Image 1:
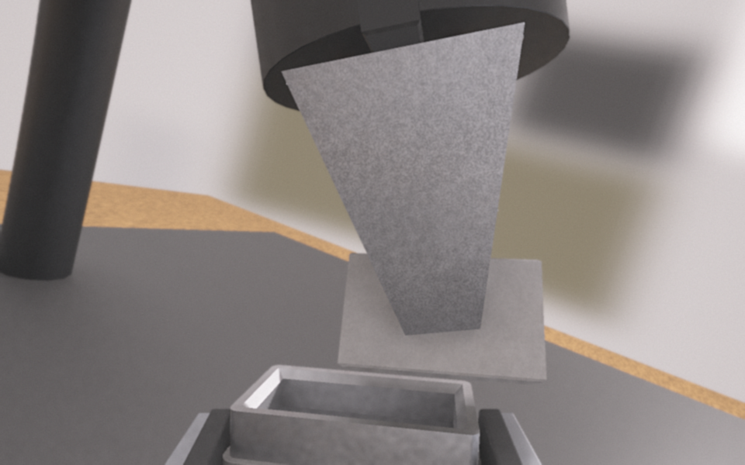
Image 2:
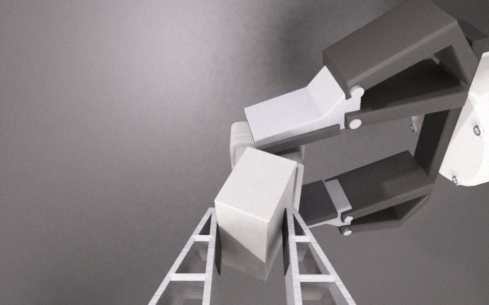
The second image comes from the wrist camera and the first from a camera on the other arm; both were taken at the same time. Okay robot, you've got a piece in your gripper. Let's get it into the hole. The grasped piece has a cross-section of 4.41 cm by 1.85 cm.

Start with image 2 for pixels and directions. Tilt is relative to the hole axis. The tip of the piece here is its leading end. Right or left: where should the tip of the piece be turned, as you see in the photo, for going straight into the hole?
left
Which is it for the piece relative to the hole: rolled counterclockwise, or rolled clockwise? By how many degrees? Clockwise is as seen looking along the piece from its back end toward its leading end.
1° clockwise
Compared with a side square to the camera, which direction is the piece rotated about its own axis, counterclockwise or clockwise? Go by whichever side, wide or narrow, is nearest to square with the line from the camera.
counterclockwise
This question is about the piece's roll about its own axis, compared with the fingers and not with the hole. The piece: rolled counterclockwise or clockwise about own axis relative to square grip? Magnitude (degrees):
0°
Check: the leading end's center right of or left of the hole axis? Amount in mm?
1 mm right
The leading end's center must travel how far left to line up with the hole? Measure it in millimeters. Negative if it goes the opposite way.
1
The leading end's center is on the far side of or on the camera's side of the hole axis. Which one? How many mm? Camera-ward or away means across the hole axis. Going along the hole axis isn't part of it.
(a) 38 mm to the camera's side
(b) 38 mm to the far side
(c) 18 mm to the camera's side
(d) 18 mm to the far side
c
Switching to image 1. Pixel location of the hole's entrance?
(360, 394)
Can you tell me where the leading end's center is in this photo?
(438, 375)
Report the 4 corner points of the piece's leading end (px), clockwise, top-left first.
(340, 365), (543, 382), (528, 384), (354, 370)
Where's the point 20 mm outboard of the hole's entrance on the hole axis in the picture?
(362, 312)
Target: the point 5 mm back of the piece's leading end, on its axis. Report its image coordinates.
(439, 353)
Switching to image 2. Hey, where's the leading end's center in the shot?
(269, 190)
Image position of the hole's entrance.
(267, 203)
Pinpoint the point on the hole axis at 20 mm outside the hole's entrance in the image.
(269, 244)
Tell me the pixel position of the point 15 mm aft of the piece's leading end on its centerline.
(255, 220)
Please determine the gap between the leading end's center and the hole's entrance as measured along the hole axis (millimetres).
7
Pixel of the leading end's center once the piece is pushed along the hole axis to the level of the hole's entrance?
(269, 178)
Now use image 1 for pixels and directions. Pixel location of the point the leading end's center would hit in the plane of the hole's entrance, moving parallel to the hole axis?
(437, 402)
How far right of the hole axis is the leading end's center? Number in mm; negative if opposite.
18
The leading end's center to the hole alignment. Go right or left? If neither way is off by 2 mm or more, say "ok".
left
